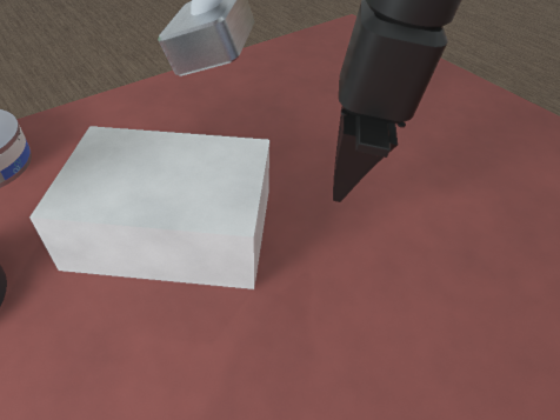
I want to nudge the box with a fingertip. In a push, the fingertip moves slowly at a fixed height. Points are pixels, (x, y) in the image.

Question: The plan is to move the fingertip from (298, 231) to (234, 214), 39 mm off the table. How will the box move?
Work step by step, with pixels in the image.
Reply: In the image, it goes mostly left.
The center of mass is at (167, 203). Projected to the push's height, it's at (165, 194).
The push's line passes through the center of mass.
Pushing left, through the center of mass, slides it with almost no turn.
Answer: It slides along with almost no turn.
